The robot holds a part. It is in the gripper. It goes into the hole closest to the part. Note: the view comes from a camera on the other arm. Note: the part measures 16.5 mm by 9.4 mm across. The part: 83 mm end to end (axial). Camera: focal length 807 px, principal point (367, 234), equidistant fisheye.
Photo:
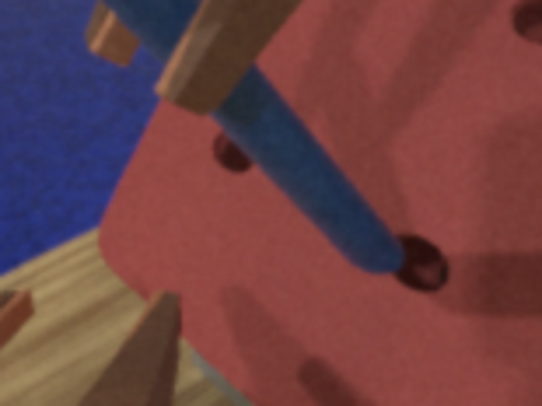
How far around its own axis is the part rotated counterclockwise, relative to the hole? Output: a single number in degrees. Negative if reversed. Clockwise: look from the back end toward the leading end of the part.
-1
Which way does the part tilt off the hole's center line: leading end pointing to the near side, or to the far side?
far side
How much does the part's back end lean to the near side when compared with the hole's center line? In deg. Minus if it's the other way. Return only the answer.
2
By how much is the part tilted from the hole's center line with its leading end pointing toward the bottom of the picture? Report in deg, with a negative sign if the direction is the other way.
16
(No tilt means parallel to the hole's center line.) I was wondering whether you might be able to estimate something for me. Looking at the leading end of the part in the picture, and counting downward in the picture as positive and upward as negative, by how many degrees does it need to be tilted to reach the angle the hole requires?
-16°
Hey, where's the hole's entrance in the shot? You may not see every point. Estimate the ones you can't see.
(414, 262)
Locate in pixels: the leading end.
(369, 246)
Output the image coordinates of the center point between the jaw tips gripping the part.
(139, 79)
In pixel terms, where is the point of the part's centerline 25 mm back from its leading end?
(306, 174)
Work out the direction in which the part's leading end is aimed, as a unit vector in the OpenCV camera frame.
[0.41, 0.47, 0.78]
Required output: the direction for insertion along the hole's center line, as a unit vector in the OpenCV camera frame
[0.56, 0.23, 0.80]
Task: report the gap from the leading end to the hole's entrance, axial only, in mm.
16
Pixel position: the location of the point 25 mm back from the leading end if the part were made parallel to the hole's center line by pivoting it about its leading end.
(282, 212)
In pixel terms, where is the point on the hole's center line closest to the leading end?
(370, 245)
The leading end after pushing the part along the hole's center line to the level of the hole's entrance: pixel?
(413, 263)
